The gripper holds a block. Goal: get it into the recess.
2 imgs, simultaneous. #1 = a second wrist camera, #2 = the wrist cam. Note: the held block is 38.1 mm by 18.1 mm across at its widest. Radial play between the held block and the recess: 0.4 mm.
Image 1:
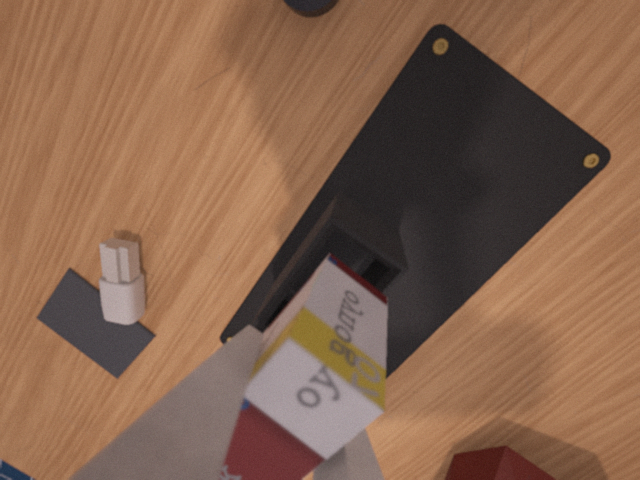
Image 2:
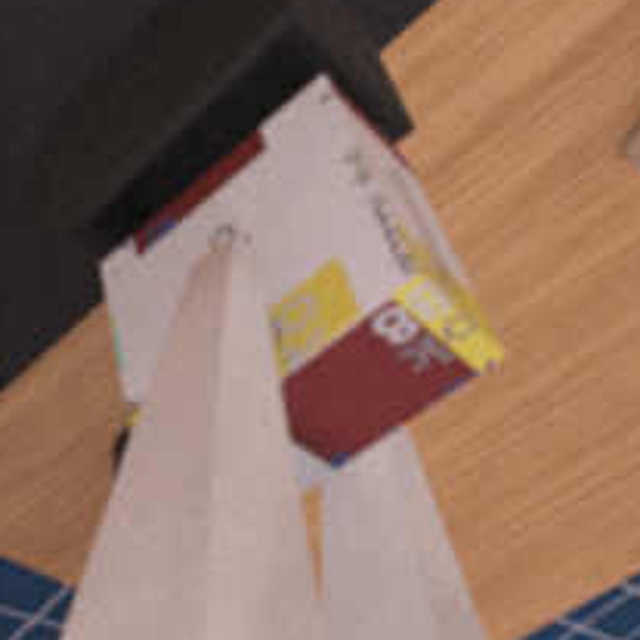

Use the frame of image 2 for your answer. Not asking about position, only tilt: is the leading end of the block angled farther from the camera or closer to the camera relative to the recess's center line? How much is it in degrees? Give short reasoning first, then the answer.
Leading end at (252, 210)
30 mm back along its center line: (308, 375)
If it were straight, that would be at (293, 366)
The difference has a component of 12.8 px farther from the camera
At about 6.33 px/mm, that's 12.8 / 6.33 = 2.0 mm
Its tail end leans asin(2.0 / 30) = 4° that way, so its leading end points closer to the camera
Answer: closer, 4°
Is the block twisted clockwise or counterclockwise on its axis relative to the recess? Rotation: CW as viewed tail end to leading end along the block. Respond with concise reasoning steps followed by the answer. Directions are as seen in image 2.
Across its leading end, its midline runs from (148, 295) to (366, 117)
Matched to the recess, that would run from (152, 298) to (362, 113)
So it's rolled about 2° clockwise
Answer: clockwise
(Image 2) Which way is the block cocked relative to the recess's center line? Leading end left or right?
left
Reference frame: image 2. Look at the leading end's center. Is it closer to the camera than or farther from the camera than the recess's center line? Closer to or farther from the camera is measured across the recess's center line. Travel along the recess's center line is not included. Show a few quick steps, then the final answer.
Image 2: leading end at (252, 210), recess at (232, 182)
Image 1: leading end at (314, 324), recess at (322, 301)
Let g be the gap along the axis, d the offset away from image 2's camera, and s the offset to the right in image 2
s ≈ 1.6 mm
In image 2 it looks 4.1 mm out along the axis: 0.56 g + 0.83 d - 0.01 s = 4.1
In image 1 it looks 6.2 mm out along the axis: 0.53 g - 0.69 d + 0.5 s = 6.2
Solving: g = 8.9 mm, d = -1.0 mm
Answer: closer
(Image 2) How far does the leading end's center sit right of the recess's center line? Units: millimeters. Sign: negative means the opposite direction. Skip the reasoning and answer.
+1.6
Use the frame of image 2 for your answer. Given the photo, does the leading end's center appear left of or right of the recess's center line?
right
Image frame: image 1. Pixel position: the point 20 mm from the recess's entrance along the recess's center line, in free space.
(312, 346)
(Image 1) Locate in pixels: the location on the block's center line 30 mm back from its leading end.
(280, 410)
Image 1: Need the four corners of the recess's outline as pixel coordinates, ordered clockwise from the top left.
(333, 232), (391, 271), (313, 360), (262, 328)
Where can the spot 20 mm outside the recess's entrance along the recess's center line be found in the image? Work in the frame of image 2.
(255, 272)
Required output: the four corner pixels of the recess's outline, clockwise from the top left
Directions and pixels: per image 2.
(86, 234), (291, 40), (382, 130), (183, 301)
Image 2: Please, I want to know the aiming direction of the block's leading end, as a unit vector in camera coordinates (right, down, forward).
[-0.23, -0.73, 0.64]
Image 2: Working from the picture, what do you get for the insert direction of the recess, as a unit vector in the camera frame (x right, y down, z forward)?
[-0.18, -0.70, 0.69]
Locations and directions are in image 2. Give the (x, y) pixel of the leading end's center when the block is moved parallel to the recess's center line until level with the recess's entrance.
(242, 173)
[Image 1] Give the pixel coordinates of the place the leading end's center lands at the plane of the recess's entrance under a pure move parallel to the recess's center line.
(319, 306)
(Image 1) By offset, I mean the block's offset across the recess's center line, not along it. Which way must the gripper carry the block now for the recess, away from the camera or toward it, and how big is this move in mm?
Toward the camera, 1.8 mm.
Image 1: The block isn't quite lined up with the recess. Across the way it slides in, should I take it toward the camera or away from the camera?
toward
